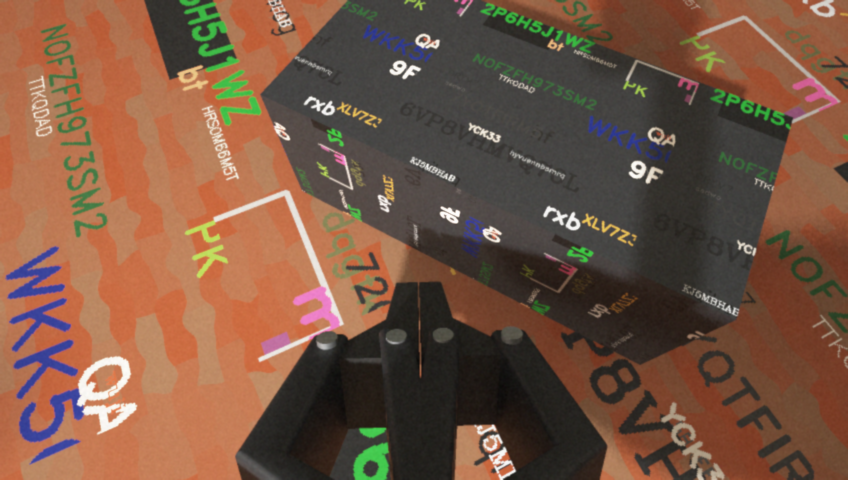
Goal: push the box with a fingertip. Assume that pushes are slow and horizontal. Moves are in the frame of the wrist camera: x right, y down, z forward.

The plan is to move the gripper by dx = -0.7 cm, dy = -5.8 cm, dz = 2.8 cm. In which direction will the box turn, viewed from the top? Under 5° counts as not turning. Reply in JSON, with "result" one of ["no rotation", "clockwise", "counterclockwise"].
{"result": "clockwise"}
